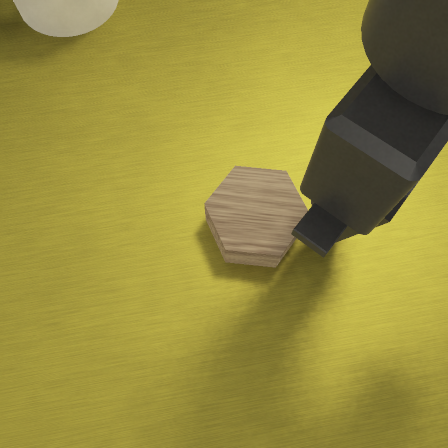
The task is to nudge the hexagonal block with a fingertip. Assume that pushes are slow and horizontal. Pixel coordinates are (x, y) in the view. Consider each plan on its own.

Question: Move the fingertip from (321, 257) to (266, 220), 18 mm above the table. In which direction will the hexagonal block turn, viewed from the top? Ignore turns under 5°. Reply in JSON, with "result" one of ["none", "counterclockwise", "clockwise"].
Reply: {"result": "none"}

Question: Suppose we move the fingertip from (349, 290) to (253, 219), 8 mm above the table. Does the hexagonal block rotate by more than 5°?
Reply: No

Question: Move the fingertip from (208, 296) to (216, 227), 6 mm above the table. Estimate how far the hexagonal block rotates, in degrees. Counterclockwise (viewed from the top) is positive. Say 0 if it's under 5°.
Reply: -25

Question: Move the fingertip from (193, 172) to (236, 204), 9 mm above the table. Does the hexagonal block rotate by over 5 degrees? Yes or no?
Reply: No

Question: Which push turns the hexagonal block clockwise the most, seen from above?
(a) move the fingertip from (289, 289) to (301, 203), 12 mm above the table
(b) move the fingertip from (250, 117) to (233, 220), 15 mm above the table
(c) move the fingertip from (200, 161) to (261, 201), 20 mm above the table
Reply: (c)

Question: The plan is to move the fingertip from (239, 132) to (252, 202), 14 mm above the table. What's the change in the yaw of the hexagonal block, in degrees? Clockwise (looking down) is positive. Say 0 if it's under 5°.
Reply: 0

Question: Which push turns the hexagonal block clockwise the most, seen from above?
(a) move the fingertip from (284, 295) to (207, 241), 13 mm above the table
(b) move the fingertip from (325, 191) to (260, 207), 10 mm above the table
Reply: (a)
